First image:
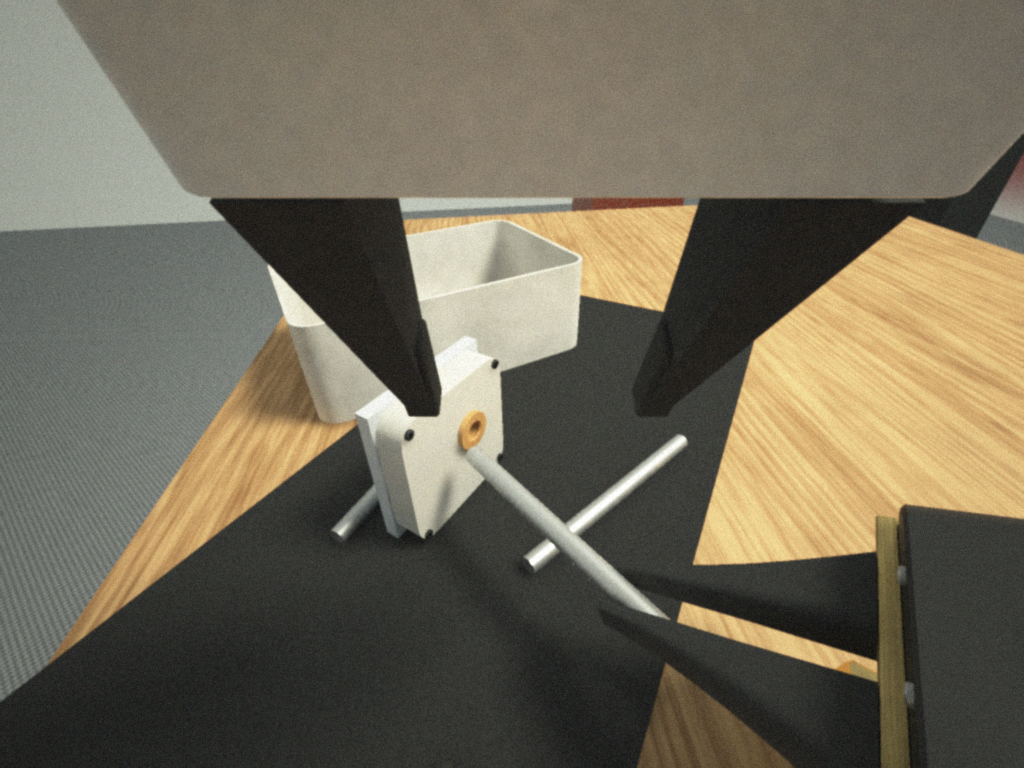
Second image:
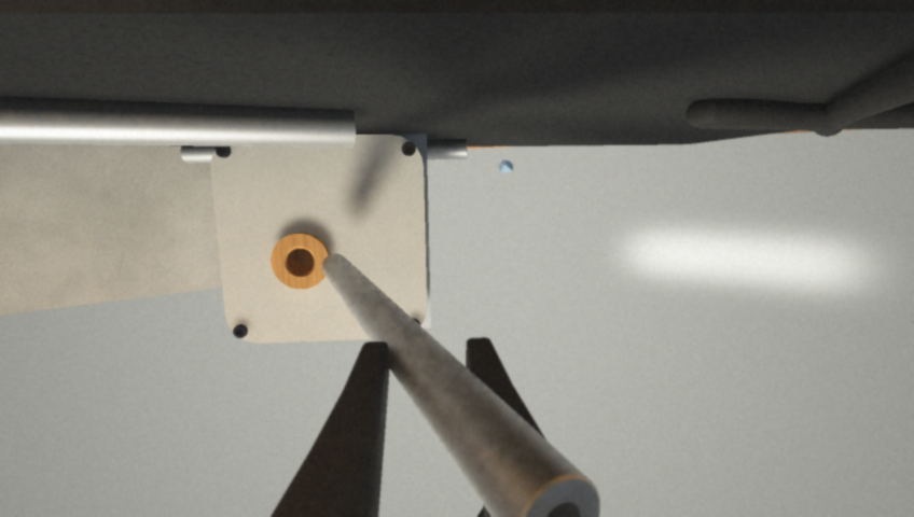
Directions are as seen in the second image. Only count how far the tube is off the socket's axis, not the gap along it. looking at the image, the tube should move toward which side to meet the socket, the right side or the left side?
the left side
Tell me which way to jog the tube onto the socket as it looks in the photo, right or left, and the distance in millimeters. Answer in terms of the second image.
Left, 15.2 millimeters
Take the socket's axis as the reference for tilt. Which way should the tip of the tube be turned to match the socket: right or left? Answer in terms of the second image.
Right
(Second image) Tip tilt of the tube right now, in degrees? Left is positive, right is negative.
+19°
